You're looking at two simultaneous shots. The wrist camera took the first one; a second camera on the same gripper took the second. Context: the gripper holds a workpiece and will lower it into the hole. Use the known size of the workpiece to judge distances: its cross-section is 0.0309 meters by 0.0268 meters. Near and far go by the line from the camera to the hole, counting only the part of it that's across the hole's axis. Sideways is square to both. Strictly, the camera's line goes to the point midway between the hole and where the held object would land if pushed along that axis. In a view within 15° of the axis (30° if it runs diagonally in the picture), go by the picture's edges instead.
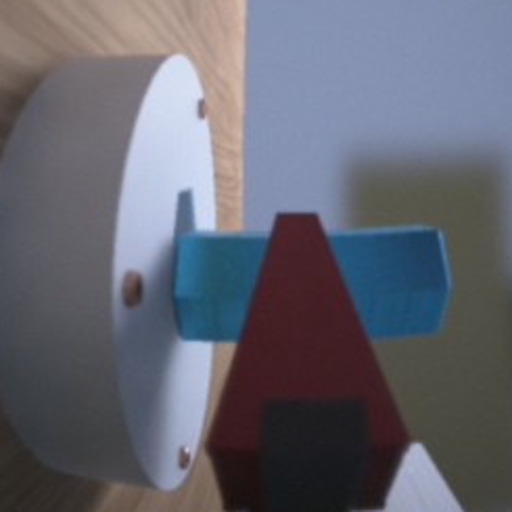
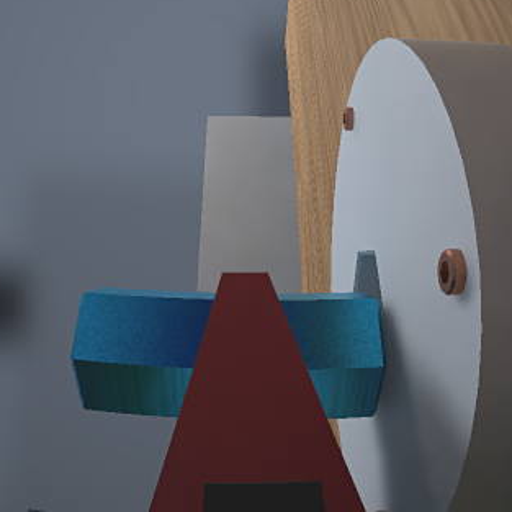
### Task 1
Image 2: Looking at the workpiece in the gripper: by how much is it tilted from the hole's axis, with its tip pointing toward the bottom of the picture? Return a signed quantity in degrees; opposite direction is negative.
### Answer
0
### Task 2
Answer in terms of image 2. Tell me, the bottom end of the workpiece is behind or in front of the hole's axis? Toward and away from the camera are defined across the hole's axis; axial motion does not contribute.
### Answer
in front
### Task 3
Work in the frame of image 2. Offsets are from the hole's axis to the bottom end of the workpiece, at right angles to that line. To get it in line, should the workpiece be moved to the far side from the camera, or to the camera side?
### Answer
To the far side from the camera, 12.3 mm.
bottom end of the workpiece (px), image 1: (183,283)
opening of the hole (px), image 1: (185,245)
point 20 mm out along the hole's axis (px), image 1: (256,247)
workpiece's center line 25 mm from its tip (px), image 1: (281,284)
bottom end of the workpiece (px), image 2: (371,351)
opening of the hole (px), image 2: (365,314)
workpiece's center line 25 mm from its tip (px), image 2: (261,354)
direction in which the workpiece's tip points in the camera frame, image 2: [1.00, 0.01, -0.03]
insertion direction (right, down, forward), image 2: [1.00, 0.01, -0.01]
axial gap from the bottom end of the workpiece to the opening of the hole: 1.8 mm
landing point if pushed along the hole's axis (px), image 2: (378,351)
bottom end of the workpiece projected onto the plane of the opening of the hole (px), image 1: (176,282)
